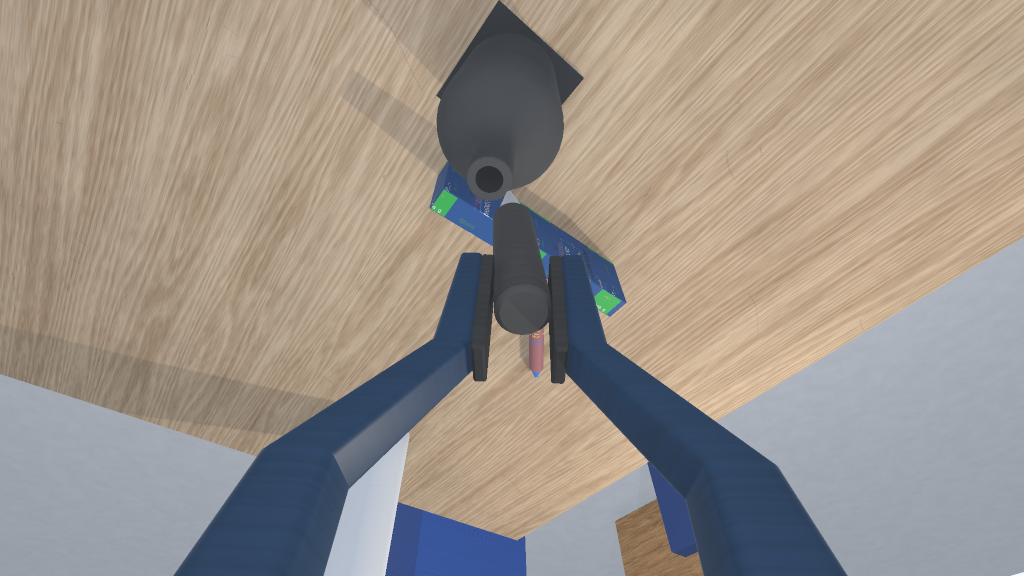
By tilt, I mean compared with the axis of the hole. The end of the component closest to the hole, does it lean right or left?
It leans left.
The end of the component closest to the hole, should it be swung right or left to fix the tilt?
It should be swung right.
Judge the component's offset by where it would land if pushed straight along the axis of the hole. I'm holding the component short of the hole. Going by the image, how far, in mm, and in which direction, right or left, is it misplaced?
7 mm, right
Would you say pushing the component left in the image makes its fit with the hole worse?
No
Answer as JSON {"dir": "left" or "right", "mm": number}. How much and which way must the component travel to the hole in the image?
{"dir": "left", "mm": 7}
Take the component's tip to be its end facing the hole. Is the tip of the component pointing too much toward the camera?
No
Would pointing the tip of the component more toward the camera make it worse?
No
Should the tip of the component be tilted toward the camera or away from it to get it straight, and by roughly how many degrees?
Toward the camera, 7.9°
